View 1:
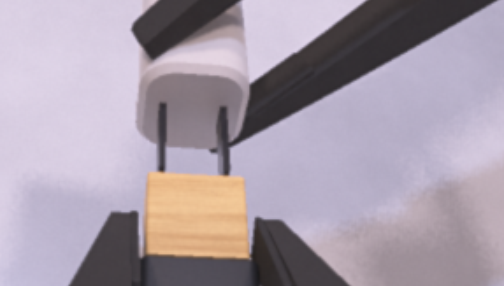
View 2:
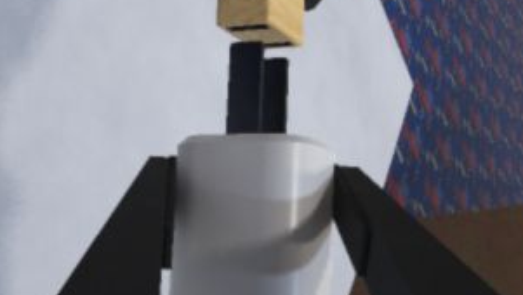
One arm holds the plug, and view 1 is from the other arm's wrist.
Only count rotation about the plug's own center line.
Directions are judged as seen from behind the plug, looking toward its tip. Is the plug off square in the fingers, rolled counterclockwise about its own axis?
Yes
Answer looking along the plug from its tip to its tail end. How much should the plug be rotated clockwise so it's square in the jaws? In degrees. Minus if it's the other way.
-29
